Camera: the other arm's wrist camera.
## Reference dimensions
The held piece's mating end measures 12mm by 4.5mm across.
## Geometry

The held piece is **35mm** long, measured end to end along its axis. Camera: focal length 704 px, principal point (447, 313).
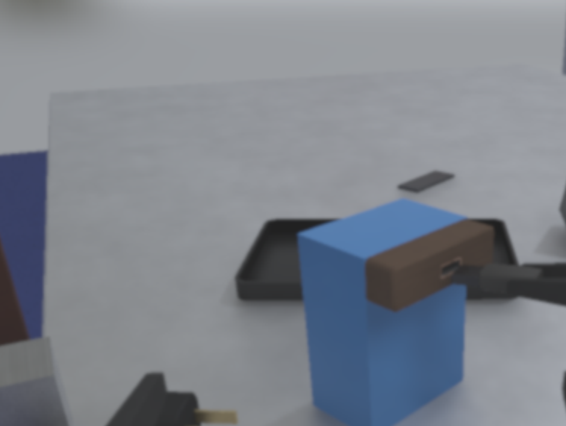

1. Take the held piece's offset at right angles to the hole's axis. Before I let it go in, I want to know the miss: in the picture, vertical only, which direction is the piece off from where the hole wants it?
Down
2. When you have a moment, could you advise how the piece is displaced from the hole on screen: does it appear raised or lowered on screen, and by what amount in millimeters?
Lowered, 1.7 mm
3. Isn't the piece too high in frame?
No
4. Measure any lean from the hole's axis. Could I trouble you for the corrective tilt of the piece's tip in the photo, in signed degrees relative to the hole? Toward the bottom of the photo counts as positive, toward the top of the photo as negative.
-14°
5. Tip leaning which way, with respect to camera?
Toward the camera.
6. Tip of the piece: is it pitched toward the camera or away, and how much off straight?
Toward, 15°
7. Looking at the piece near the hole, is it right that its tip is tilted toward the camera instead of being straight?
Yes
